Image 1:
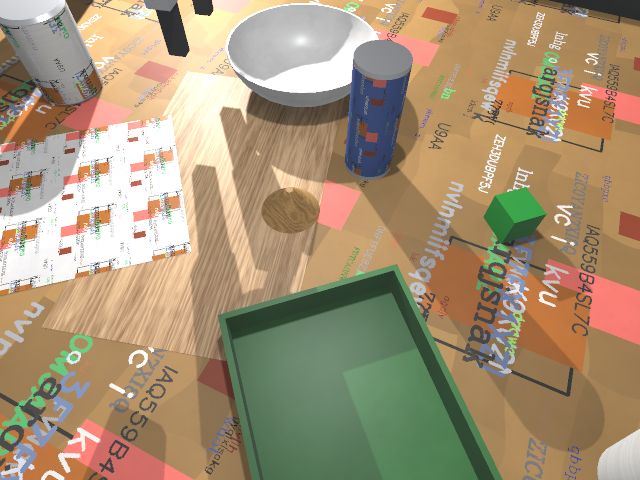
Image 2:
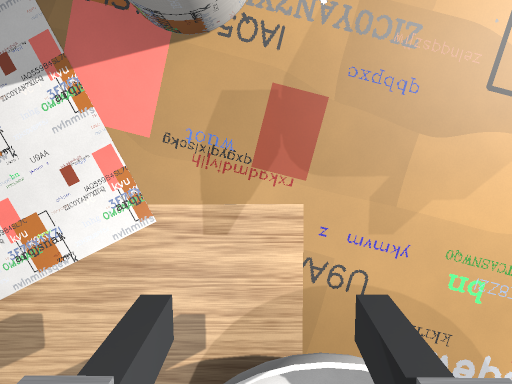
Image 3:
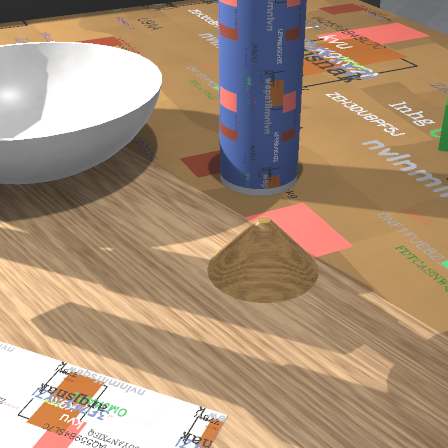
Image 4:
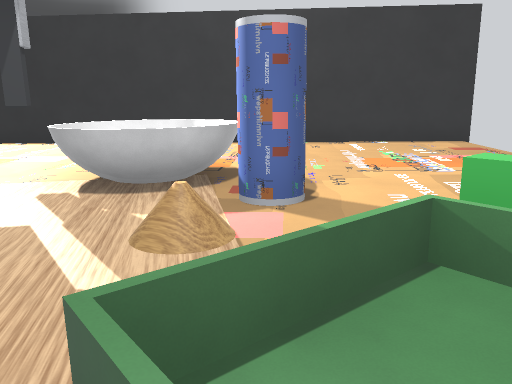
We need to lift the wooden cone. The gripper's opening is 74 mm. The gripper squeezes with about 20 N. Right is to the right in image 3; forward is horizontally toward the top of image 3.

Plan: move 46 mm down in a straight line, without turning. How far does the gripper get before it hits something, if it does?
All the way
